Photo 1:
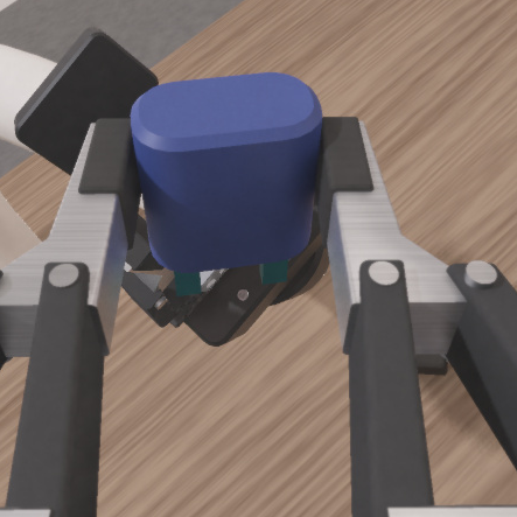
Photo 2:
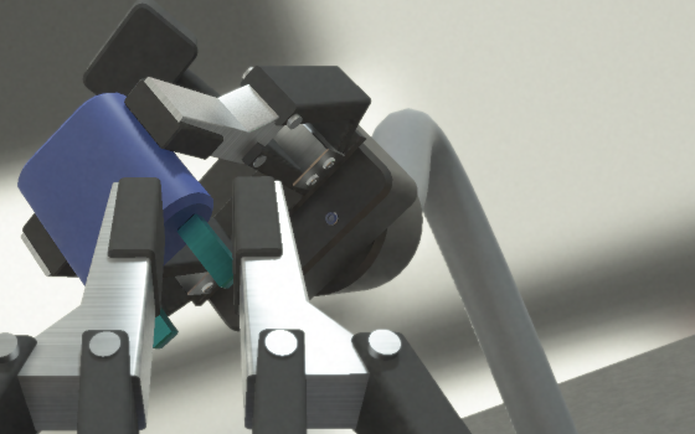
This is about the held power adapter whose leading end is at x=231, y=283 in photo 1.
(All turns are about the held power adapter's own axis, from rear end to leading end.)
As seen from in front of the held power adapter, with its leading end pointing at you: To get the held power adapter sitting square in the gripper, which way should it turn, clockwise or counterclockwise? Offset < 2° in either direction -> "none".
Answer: Counterclockwise

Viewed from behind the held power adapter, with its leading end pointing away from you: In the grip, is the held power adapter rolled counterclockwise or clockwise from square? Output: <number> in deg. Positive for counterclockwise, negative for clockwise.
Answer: 9.1

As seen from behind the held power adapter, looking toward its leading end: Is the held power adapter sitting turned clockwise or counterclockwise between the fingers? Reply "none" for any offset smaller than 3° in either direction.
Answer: Counterclockwise
